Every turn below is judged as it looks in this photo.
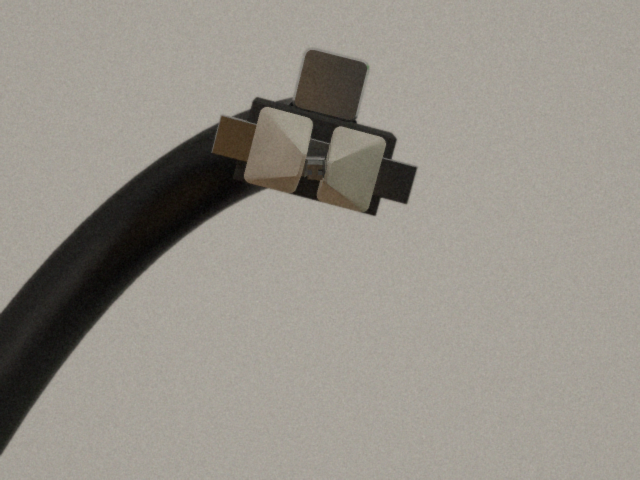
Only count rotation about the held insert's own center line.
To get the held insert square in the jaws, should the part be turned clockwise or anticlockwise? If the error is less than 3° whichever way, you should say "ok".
Clockwise
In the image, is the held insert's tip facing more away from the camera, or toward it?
Toward
